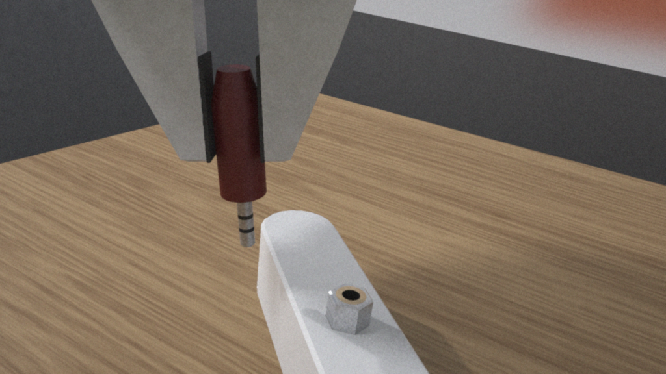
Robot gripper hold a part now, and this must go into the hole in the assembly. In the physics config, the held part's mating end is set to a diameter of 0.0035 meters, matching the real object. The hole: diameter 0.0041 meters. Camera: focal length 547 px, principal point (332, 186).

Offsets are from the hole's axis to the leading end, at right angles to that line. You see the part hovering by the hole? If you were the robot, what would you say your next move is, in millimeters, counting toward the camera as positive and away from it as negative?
+12.3 mm

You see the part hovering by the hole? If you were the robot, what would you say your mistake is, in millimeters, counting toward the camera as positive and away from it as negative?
-12.3 mm

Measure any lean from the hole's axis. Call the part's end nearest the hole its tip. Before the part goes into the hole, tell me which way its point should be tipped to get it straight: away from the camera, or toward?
Toward

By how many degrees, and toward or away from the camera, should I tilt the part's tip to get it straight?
3 degrees, toward the camera.

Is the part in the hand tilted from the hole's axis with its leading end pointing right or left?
Right

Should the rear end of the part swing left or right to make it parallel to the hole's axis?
Right
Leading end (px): (247, 244)
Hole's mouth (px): (351, 295)
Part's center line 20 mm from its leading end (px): (241, 167)
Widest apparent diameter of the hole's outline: 19 px
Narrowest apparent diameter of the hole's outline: 11 px
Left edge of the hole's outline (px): (341, 294)
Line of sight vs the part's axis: 58°
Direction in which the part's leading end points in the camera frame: [0.00, 0.90, 0.44]
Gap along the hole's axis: 3.1 mm
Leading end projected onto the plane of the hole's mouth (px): (247, 255)
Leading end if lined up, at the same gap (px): (352, 283)
